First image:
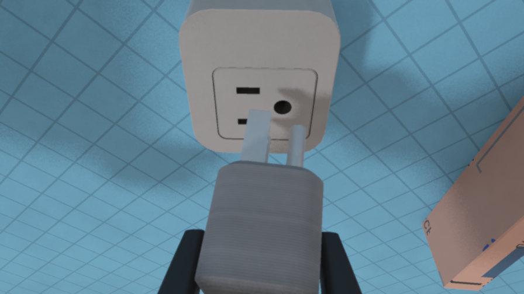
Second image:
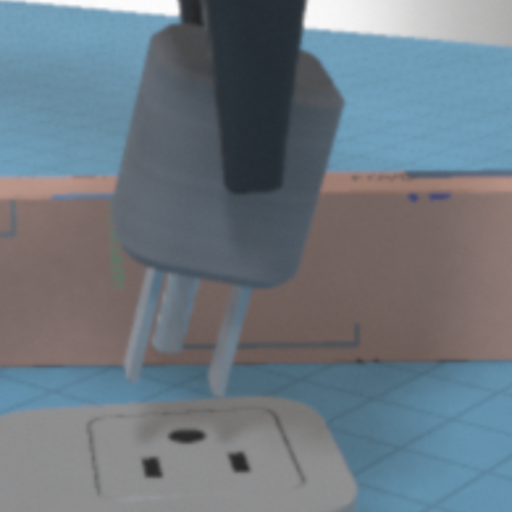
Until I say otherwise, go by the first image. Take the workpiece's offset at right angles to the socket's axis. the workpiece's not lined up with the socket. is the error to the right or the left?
to the right
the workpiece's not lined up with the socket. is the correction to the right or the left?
to the left
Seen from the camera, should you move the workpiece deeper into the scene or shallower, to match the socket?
Deeper
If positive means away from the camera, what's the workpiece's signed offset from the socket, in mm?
-2 mm
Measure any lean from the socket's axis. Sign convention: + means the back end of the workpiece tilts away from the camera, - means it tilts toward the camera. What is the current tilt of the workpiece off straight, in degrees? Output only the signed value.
+14
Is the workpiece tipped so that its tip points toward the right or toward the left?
Its tip points toward the right.
